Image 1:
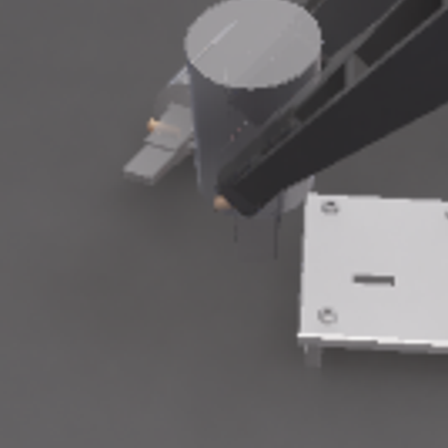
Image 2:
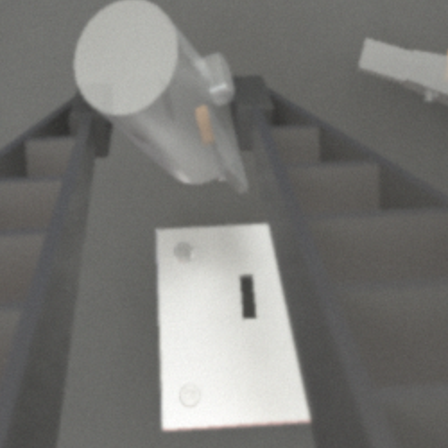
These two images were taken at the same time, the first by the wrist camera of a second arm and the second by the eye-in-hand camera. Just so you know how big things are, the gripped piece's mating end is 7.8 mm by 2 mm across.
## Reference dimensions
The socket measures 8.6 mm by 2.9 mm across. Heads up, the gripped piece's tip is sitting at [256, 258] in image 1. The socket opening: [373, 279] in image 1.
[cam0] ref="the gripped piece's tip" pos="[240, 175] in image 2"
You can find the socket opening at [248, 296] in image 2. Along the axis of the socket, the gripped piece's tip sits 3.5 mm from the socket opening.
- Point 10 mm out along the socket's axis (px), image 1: [378, 239]
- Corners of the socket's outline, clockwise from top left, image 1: [352, 274], [395, 276], [395, 285], [352, 283]
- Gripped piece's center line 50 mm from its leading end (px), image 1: [254, 90]
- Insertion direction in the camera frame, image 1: [-0.01, 0.70, 0.72]
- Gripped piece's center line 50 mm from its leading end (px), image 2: [151, 82]
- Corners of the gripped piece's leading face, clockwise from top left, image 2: [232, 160], [240, 157], [249, 191], [240, 194]
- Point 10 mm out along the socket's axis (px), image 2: [250, 284]
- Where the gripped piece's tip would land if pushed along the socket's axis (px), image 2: [240, 181]
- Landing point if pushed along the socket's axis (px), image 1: [256, 272]
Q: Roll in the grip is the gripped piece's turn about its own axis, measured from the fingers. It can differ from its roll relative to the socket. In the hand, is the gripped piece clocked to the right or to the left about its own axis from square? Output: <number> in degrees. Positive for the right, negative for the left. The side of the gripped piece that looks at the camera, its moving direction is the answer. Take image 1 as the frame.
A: +10
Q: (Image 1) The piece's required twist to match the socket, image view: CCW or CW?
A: CW
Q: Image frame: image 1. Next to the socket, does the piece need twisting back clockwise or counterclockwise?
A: clockwise
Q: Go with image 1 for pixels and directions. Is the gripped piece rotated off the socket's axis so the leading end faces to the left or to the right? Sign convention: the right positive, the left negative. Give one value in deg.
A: 0
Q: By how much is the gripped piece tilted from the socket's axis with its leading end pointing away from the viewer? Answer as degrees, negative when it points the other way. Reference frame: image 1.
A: +20
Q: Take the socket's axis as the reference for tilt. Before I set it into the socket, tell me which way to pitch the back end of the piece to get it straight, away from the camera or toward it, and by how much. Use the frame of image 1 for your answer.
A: Away from the camera by 20°
